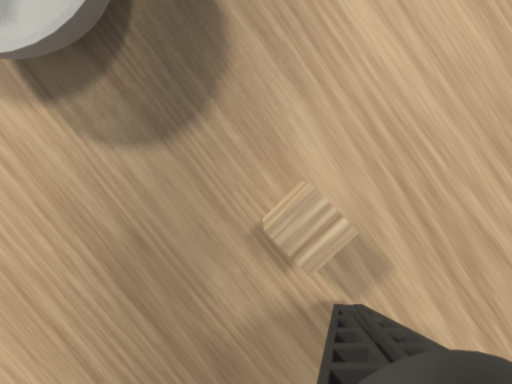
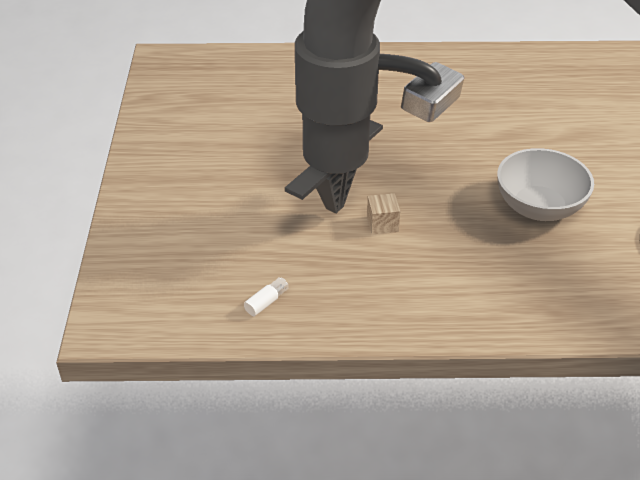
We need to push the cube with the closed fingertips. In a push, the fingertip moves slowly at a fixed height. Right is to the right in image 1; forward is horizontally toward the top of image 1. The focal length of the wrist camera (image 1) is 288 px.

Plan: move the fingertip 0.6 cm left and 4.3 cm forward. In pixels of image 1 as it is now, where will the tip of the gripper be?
[338, 224]

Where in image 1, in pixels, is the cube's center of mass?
[305, 224]

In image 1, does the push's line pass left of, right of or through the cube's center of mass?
Right of it

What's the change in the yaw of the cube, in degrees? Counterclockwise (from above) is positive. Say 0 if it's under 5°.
31
